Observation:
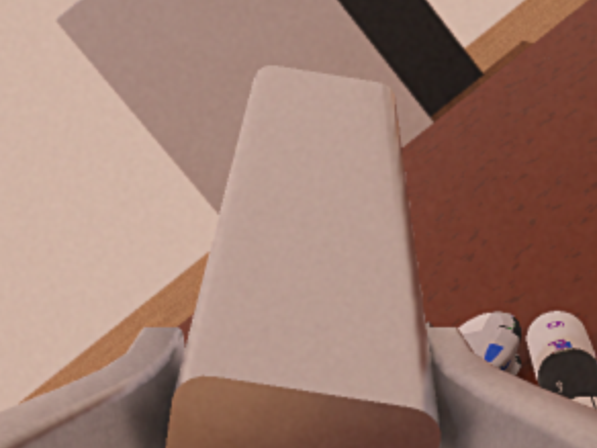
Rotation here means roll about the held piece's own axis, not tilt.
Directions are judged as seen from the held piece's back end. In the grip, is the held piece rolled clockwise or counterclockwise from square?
clockwise
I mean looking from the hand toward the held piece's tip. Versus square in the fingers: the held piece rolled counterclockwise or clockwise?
clockwise
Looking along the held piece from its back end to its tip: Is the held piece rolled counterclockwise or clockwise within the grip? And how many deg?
9 degrees clockwise
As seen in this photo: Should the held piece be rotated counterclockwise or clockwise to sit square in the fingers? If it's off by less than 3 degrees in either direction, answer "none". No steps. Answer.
counterclockwise
